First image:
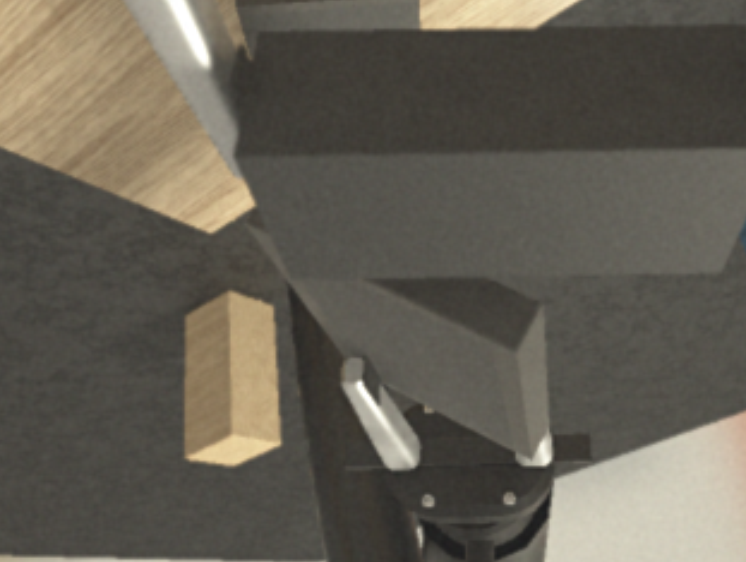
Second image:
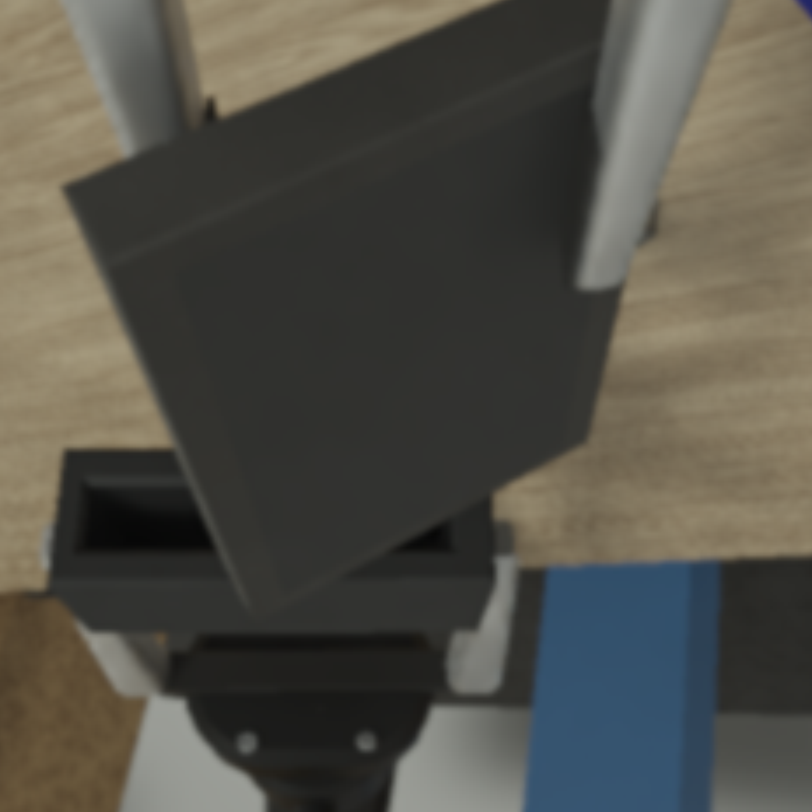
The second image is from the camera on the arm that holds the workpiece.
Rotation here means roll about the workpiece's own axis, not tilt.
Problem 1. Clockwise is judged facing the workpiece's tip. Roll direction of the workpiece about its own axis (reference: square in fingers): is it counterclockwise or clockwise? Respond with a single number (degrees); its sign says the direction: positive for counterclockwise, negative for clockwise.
-28.8

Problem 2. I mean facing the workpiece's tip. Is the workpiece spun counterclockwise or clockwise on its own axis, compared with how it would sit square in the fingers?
Clockwise
